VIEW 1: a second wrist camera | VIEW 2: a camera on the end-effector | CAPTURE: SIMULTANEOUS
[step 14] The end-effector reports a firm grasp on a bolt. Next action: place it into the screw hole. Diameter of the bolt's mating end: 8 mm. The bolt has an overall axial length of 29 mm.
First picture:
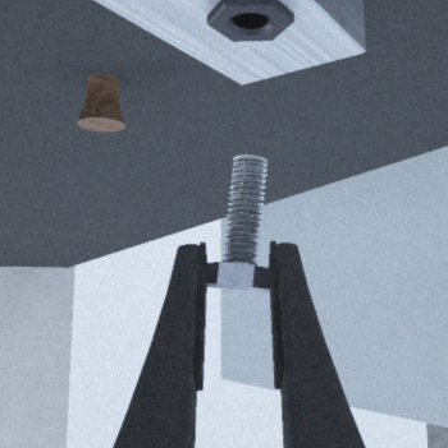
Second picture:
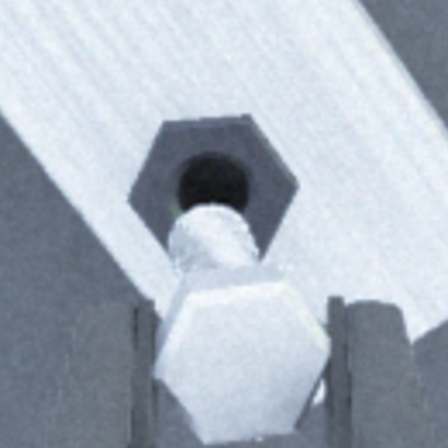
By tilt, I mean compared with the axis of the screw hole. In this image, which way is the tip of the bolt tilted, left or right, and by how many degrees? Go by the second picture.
Left, 6 degrees
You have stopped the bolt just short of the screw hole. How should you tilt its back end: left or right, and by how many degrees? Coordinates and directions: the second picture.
Left, 6°
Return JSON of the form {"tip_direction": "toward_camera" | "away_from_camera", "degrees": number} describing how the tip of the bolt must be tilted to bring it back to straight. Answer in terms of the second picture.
{"tip_direction": "toward_camera", "degrees": 2}
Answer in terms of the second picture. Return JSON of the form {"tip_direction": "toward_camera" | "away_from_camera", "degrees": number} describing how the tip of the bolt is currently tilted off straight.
{"tip_direction": "away_from_camera", "degrees": 2}
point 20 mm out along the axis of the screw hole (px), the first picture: (251, 109)
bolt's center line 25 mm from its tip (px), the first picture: (238, 271)
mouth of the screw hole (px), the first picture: (250, 24)
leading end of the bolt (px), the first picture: (250, 159)
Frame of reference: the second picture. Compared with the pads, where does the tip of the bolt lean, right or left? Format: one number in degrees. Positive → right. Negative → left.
-6
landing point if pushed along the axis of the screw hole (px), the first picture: (249, 35)
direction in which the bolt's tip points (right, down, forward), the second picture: [-0.17, -0.28, 0.94]
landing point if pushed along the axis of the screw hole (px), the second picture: (214, 152)
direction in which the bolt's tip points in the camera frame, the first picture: [0.10, -0.98, 0.17]
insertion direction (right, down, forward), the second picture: [-0.06, -0.31, 0.95]
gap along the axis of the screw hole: 29.8 mm
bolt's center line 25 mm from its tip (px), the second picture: (240, 347)
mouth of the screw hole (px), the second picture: (213, 195)
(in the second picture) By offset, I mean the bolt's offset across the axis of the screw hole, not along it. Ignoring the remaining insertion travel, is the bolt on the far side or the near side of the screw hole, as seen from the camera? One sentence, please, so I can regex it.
It is on the near side.
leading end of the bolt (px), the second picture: (209, 244)
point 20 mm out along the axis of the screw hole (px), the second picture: (210, 258)
